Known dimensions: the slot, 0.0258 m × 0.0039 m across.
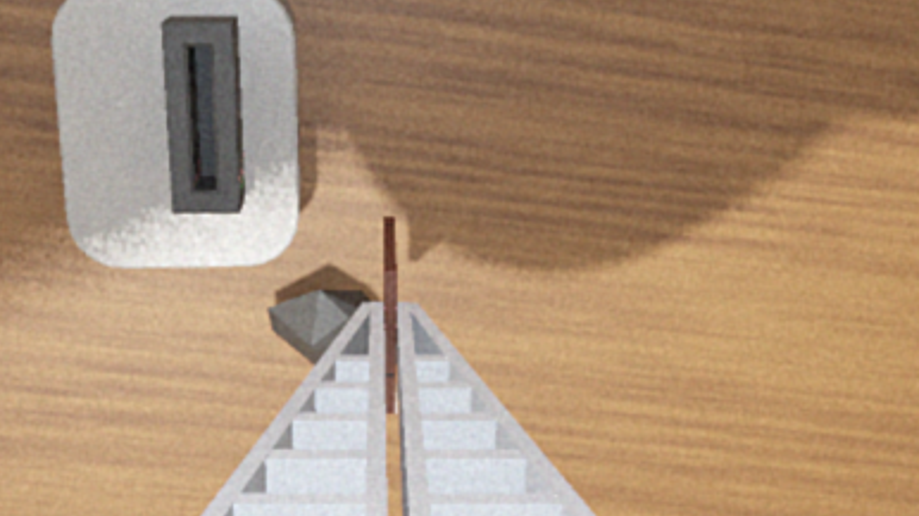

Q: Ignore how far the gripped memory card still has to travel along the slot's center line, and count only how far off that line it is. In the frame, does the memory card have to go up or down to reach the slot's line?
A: It has to go up in the frame.
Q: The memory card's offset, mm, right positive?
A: 32.9 mm
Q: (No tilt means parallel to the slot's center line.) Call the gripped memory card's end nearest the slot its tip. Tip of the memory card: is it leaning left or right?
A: Right.
